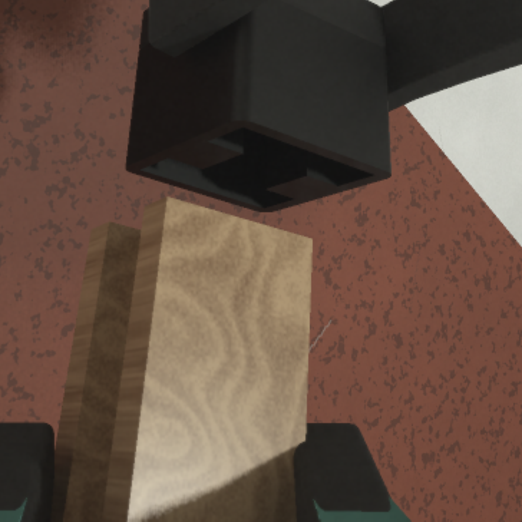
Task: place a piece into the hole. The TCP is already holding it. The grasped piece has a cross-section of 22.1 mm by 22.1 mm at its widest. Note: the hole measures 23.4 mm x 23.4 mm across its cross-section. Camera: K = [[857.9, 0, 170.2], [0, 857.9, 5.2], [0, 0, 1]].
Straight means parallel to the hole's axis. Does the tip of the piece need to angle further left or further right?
Further left

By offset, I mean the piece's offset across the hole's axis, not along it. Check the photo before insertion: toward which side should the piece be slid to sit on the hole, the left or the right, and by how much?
The right, 7 mm
